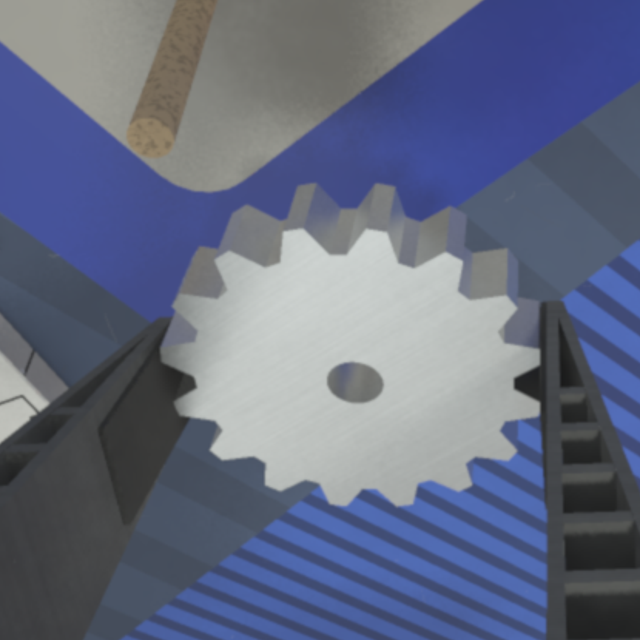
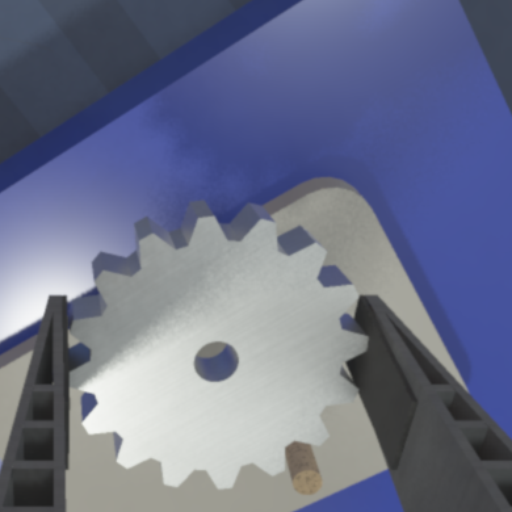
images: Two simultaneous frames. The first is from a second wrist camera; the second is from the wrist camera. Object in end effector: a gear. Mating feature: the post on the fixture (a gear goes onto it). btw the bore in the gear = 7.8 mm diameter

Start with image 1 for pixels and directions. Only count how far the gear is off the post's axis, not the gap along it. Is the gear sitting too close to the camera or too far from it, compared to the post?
Too far

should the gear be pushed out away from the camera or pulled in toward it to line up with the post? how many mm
pulled in toward the camera, 23.5 mm

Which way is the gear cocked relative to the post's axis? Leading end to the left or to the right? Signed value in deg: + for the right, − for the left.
5.8

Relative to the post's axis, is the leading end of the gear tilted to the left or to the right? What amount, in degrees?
Right, 5.8°

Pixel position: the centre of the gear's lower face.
(364, 334)

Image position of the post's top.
(150, 138)

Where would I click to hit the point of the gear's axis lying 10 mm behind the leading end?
(355, 381)

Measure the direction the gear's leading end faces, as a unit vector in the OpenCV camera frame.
[-0.01, -0.63, 0.78]

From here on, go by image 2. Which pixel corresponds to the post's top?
(307, 482)

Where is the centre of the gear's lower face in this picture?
(206, 338)

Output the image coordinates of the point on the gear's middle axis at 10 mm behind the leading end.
(215, 361)

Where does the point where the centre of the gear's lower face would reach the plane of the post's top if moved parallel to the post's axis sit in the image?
(205, 329)

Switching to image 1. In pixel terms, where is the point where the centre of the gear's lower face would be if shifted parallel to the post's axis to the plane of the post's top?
(364, 313)

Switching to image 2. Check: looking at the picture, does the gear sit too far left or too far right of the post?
Too far left

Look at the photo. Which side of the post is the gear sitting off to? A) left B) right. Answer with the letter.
A
